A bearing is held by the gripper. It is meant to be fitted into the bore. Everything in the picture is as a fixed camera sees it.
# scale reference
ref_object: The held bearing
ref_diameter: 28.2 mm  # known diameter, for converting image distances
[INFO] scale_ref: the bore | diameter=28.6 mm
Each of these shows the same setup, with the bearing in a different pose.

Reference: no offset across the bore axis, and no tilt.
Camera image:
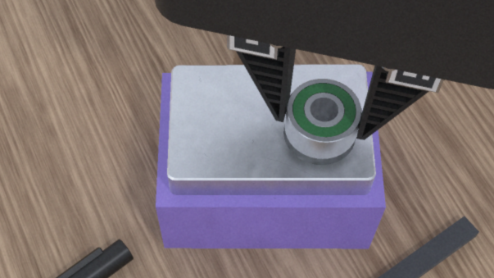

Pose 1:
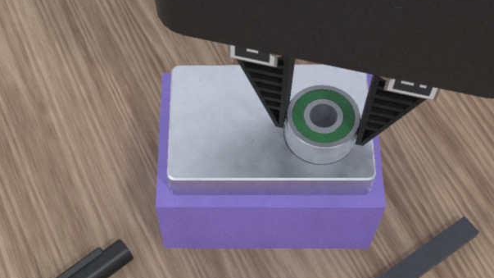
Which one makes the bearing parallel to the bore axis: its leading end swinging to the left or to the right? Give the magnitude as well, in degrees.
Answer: 0°
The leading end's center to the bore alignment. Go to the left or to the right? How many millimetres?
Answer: 0.2 mm left
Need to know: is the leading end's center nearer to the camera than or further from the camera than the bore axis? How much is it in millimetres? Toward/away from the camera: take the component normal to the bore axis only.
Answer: 0.1 mm further
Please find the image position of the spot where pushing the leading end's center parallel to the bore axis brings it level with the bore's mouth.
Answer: [320, 132]
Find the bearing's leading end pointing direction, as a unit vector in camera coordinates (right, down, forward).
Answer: [0.03, 0.47, 0.88]

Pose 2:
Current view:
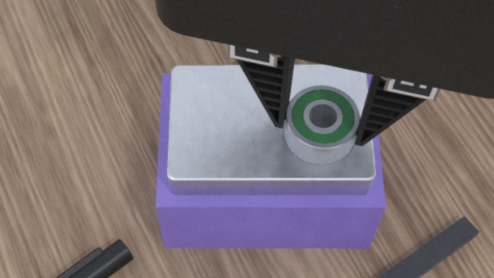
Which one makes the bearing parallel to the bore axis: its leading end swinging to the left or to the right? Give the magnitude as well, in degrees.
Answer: 0°
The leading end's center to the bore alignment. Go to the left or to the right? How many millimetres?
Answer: 0.0 mm
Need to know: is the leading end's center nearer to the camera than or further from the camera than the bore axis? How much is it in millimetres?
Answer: 0.2 mm nearer
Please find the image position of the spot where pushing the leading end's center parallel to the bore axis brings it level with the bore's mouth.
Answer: [319, 133]
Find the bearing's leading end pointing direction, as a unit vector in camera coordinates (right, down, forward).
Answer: [0.03, 0.47, 0.88]

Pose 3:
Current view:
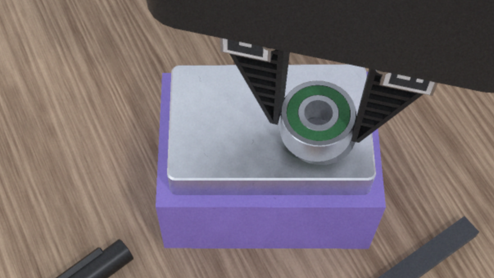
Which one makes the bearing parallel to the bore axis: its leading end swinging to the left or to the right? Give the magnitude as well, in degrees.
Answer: 1° left
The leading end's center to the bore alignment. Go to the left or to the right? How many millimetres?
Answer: 1.7 mm right
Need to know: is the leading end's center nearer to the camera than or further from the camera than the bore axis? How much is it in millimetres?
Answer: 1.7 mm nearer
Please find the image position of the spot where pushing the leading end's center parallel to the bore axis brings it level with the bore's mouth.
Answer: [314, 135]
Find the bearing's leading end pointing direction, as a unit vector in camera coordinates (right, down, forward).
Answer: [0.06, 0.43, 0.90]

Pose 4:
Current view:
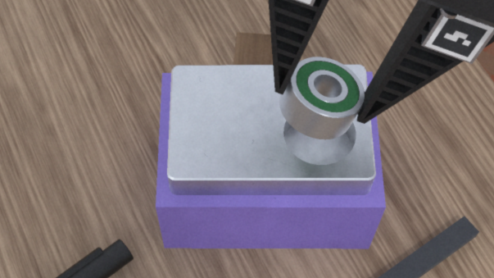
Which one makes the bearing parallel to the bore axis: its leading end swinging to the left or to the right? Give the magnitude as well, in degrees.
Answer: 13° right
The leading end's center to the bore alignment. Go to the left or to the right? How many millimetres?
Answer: 3.2 mm right
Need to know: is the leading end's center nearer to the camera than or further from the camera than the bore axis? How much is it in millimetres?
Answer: 3.2 mm nearer
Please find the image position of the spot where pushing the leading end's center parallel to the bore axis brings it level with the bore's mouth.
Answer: [310, 138]
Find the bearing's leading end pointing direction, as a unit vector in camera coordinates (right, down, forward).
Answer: [-0.22, 0.57, 0.79]

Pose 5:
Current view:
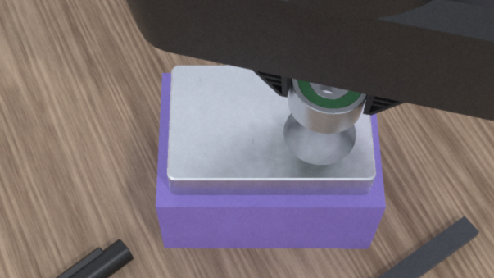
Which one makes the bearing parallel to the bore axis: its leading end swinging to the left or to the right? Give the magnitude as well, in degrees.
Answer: 2° right
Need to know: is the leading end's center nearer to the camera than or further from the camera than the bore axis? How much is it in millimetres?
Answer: 2.7 mm further
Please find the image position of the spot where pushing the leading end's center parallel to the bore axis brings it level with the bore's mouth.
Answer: [320, 126]
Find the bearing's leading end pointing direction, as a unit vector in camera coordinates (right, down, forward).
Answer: [-0.02, 0.51, 0.86]

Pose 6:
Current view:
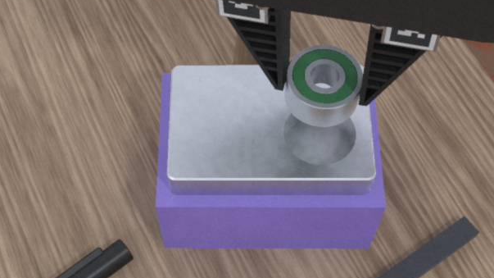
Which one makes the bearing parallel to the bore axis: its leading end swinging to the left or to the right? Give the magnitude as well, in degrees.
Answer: 0°
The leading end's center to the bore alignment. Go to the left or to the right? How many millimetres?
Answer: 2.1 mm right
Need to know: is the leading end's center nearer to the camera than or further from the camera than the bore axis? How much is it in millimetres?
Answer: 6.6 mm further
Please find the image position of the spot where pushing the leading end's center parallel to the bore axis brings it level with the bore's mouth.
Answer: [317, 117]
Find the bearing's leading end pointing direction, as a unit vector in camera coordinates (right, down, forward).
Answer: [0.03, 0.47, 0.88]
